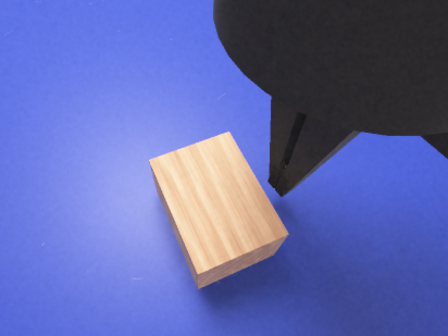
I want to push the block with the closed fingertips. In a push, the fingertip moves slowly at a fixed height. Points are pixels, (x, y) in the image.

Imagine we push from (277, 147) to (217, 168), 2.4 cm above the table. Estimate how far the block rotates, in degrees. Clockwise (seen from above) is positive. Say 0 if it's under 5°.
-20
